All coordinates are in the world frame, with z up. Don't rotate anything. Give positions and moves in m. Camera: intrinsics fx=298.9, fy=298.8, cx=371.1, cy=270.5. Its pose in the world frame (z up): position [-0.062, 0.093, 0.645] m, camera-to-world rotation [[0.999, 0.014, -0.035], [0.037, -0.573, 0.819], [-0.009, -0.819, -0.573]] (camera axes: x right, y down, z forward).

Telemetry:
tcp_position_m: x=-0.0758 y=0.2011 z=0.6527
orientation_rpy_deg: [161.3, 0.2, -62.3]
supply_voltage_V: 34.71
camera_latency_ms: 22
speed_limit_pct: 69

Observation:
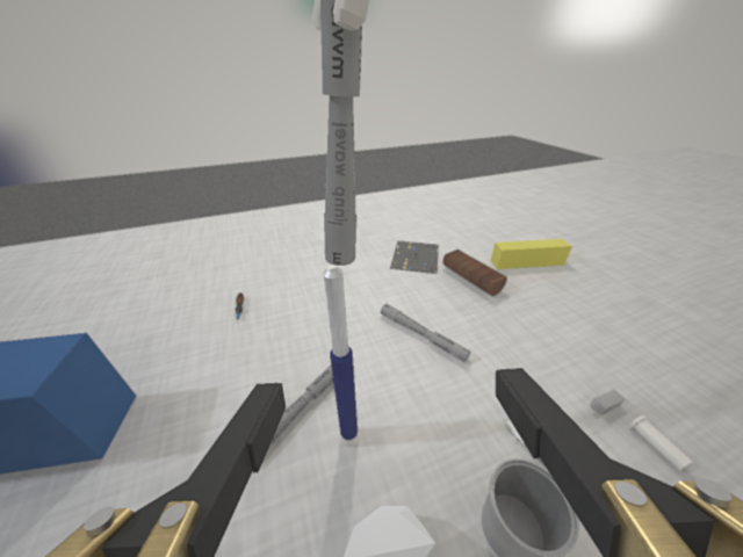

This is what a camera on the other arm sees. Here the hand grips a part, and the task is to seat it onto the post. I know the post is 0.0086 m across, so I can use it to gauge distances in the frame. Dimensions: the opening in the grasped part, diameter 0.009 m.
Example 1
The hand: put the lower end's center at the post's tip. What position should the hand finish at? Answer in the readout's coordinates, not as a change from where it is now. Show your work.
Now at x=-0.0758 y=0.2011 z=0.6527
Move by x=-0.0036 y=-0.0002 z=-0.0053
x: -0.0758 - 0.0036 = -0.0794
y: 0.2011 - 0.0002 = 0.2009
z: 0.6527 - 0.0053 = 0.6474
So: x=-0.0794 y=0.2009 z=0.6474

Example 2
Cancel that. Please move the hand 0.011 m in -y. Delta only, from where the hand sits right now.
x=0.0000 y=-0.0110 z=0.0000
